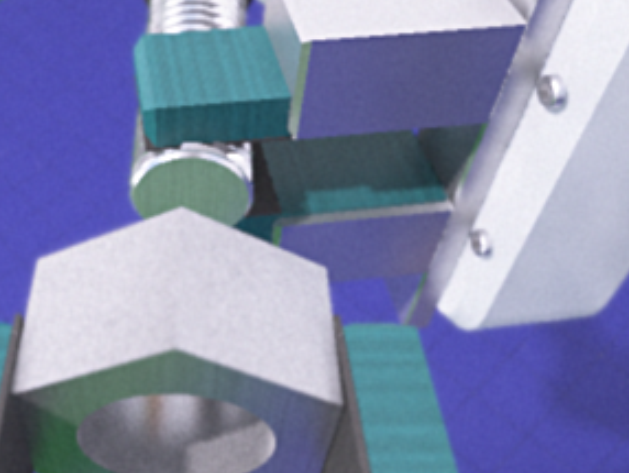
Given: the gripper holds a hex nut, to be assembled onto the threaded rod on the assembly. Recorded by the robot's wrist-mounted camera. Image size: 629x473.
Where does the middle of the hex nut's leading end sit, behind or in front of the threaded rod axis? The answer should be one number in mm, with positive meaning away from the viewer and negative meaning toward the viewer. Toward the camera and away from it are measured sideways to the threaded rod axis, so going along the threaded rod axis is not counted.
-10.1
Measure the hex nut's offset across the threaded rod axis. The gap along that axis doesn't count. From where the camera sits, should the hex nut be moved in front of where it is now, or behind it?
behind
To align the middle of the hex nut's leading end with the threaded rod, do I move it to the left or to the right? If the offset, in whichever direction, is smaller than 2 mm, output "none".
none
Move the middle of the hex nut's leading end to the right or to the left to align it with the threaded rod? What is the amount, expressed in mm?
right, 0.8 mm
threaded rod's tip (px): (190, 199)
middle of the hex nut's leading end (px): (181, 309)
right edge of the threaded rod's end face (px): (248, 201)
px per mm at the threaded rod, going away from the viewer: 4.4
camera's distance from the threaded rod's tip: 11.6 cm
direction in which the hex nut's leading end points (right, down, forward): [0.03, -0.73, 0.68]
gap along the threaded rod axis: 28.0 mm
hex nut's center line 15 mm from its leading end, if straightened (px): (176, 425)
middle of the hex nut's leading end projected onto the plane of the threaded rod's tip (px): (187, 151)
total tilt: 0°
